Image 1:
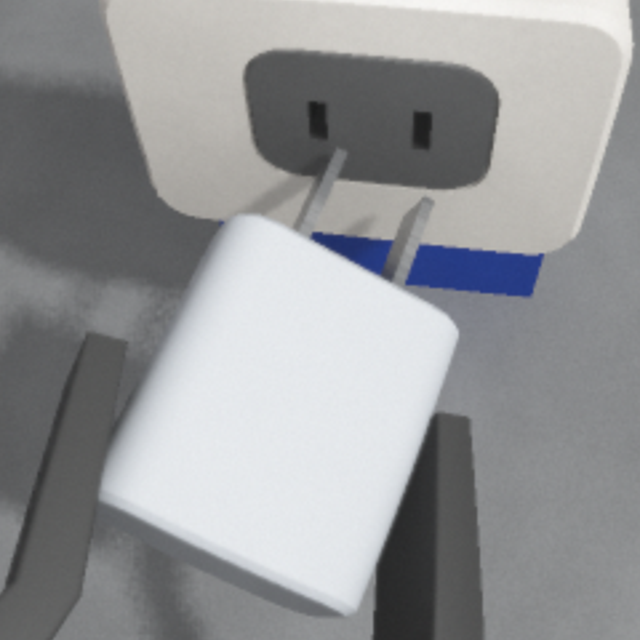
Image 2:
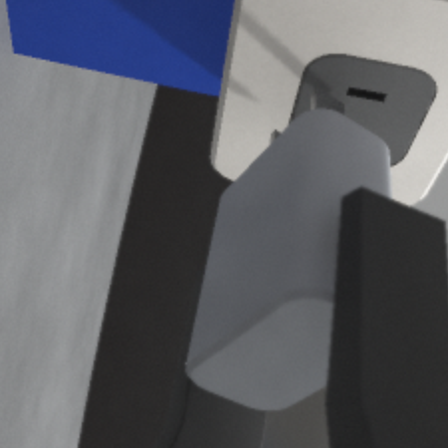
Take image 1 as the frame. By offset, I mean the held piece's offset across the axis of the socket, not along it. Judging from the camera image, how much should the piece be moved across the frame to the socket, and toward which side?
2 mm toward the left
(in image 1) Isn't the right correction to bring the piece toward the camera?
Yes
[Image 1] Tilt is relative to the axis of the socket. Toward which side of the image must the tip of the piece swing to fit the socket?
Left
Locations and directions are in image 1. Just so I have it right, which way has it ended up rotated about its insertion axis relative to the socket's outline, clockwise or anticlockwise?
Clockwise
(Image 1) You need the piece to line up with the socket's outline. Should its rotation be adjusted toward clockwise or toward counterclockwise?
It should be adjusted toward counterclockwise.
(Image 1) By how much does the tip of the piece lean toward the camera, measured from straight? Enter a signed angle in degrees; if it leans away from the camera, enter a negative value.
2°
